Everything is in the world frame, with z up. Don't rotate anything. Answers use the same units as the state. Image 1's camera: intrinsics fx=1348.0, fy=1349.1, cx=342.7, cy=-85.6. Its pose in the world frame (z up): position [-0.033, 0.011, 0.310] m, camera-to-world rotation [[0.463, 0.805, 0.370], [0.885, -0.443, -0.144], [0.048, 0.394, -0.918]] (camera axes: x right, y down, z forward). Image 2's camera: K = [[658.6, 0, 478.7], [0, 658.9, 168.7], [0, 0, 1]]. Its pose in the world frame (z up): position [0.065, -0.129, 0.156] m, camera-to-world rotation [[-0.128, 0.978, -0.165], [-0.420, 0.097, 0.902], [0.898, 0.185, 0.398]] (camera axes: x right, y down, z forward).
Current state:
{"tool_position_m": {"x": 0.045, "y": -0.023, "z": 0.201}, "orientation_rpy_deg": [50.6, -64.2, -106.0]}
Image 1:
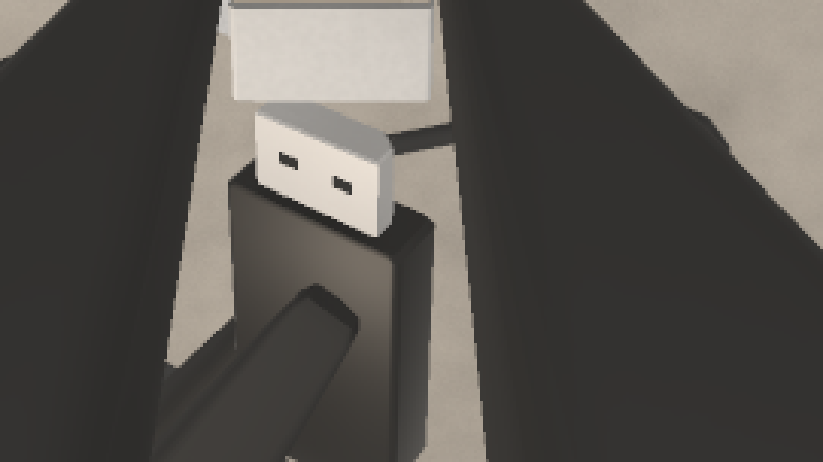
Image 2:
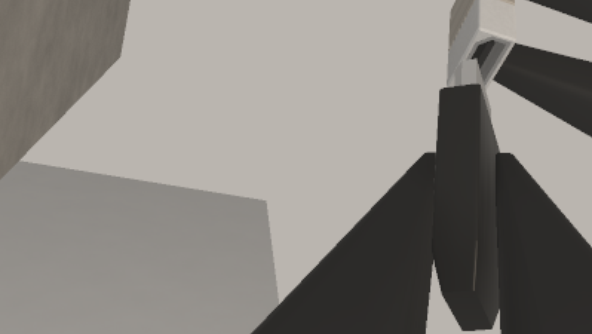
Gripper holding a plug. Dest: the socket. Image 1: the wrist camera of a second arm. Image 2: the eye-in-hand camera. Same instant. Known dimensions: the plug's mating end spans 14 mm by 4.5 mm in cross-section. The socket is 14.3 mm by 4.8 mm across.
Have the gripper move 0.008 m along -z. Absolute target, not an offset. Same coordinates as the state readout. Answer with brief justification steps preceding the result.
Now at {"x": 0.045, "y": -0.023, "z": 0.201}
Move by {"x": 0.000, "y": 0.000, "z": -0.008}
x: 0.045 + 0.000 = 0.045
y: -0.023 + 0.000 = -0.023
z: 0.201 - 0.008 = 0.193
So: {"x": 0.045, "y": -0.023, "z": 0.193}
